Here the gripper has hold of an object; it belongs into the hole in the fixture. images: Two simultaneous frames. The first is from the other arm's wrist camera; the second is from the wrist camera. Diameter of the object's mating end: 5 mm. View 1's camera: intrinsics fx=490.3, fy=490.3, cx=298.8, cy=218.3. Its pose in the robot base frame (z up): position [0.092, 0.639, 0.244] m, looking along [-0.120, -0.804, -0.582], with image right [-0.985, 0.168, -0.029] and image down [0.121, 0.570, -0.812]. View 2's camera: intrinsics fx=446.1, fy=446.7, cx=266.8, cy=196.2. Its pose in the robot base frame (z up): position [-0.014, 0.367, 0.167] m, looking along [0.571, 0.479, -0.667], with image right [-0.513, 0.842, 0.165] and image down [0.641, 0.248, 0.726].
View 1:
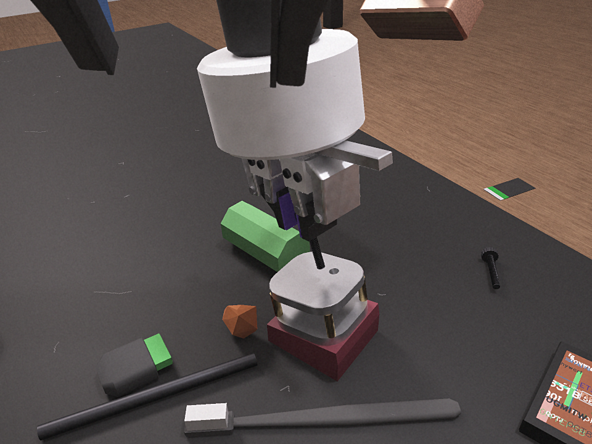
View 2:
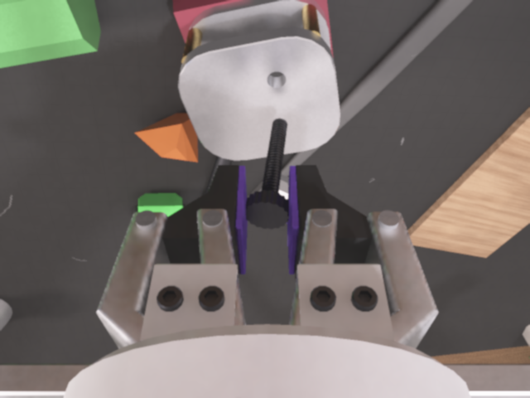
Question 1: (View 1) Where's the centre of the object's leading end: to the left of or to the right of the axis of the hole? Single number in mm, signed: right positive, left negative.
-7.0
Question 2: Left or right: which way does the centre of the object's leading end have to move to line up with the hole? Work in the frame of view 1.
Right
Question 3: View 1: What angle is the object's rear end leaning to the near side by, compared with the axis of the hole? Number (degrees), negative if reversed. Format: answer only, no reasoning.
-4
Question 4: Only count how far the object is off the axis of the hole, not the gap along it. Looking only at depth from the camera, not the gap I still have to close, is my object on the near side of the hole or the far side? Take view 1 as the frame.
It's on the near side.
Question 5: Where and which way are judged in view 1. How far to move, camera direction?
6.9 mm away from the camera.
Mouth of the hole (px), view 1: (334, 271)
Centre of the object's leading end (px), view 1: (321, 267)
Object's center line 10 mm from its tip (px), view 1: (316, 252)
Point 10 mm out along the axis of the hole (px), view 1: (331, 257)
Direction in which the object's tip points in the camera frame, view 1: [0.26, 0.87, 0.42]
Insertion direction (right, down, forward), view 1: [0.16, 0.86, 0.49]
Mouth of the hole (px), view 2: (276, 79)
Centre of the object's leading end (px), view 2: (280, 123)
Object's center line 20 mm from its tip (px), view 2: (273, 170)
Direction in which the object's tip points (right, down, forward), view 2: [0.12, -0.77, 0.62]
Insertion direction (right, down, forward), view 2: [0.00, -0.76, 0.65]
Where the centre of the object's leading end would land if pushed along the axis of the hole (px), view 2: (279, 105)
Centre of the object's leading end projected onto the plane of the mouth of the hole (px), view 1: (323, 280)
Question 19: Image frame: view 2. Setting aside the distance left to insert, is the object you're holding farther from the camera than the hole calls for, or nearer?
Farther
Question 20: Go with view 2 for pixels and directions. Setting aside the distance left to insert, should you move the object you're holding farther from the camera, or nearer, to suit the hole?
Nearer
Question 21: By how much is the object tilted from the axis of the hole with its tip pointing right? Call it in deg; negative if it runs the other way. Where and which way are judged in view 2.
7
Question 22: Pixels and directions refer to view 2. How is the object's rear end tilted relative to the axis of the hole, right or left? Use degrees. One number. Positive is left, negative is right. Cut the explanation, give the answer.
7
